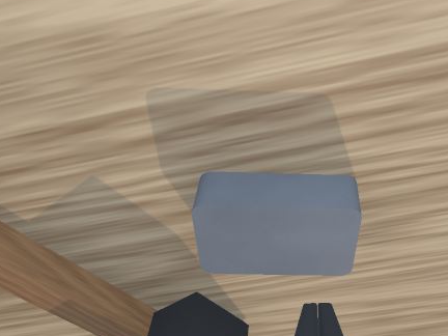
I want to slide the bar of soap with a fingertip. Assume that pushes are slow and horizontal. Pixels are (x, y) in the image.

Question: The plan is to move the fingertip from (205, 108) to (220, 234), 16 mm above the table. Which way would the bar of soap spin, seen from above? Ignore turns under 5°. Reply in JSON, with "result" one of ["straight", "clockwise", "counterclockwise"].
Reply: {"result": "counterclockwise"}
